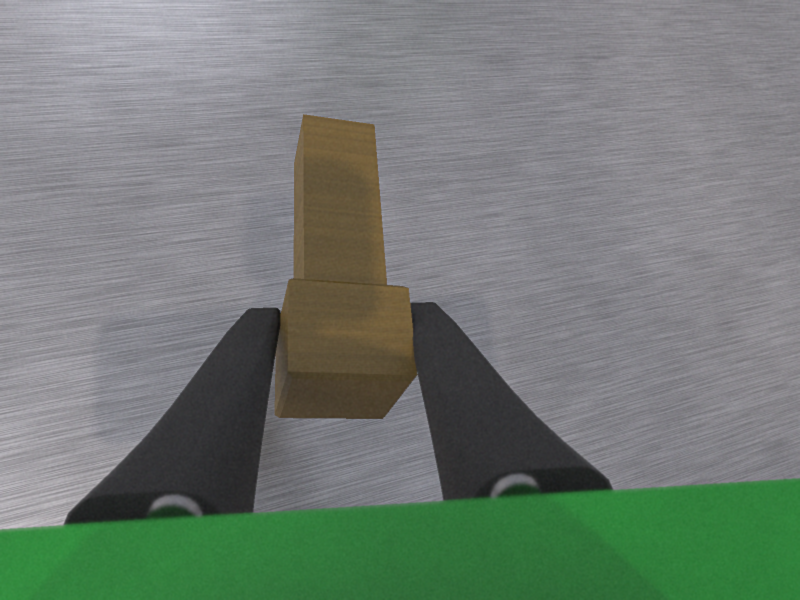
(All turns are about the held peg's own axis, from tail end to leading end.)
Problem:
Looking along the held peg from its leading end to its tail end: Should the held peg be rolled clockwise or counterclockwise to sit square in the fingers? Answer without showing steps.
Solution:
clockwise
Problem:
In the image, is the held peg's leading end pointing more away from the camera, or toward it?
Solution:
away
